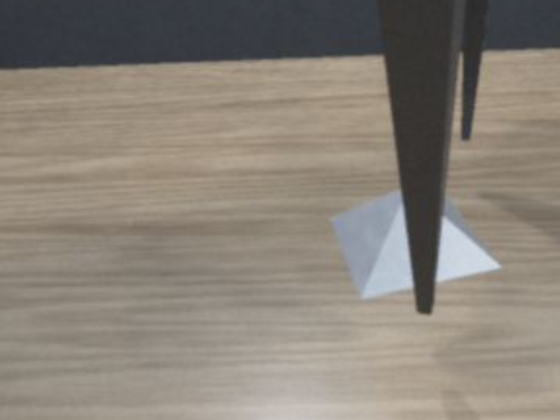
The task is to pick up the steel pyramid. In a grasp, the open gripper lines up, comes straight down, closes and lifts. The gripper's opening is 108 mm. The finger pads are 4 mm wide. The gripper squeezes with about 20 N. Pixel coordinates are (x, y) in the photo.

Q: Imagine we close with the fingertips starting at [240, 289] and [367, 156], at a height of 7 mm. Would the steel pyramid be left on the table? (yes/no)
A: yes
